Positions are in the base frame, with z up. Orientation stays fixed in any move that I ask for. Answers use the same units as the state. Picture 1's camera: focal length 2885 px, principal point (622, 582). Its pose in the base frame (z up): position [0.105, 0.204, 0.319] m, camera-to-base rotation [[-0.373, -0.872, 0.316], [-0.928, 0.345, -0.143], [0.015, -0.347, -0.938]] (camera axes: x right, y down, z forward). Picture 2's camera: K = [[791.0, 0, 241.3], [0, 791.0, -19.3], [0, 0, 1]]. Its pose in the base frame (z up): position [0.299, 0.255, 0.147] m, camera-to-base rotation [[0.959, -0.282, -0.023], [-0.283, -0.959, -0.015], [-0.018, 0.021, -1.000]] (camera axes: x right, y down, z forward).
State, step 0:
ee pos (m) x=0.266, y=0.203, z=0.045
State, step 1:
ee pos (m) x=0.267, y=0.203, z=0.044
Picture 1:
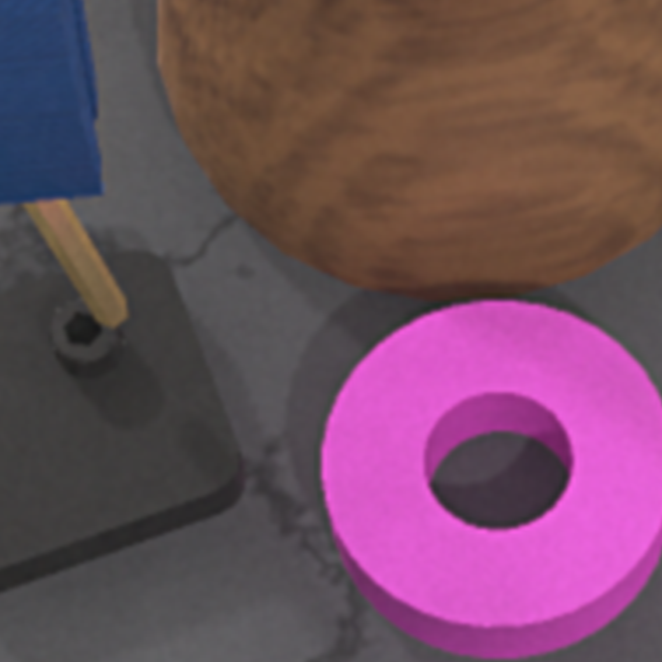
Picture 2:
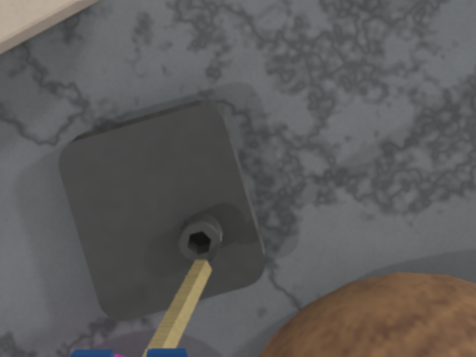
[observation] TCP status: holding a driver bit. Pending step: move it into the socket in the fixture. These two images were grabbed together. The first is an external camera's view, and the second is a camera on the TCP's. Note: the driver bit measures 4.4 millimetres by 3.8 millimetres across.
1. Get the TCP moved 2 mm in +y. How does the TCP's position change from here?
x=0.000, y=0.002, z=0.000
